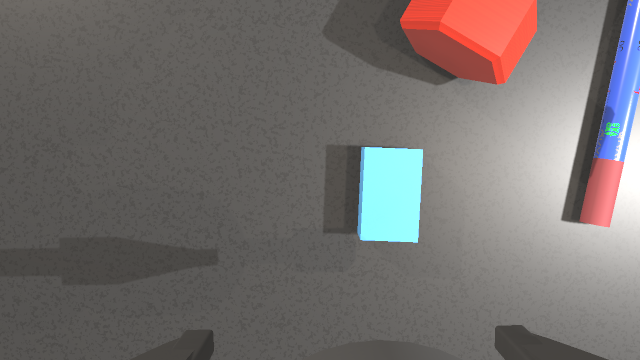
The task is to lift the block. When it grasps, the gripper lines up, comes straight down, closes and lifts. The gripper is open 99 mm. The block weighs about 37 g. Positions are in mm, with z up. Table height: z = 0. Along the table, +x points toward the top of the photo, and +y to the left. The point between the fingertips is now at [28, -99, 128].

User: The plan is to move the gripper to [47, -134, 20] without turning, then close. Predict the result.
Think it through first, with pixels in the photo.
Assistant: Open fingertips: [317, 229] and [484, 226]
Their height above the table: 20 mm
Way in: clear.
The fingers overlap it by 3 mm from their tips.
Width at the pads: 33 mm
Once gripped, the pads press on it head-on.
Weight: about 37 g
Center of mass: [388, 193], 20 mm horizontally from the middle of where it's gripped
The pads can hold that.
Answer: It's held firmly, and lifts cleanly.
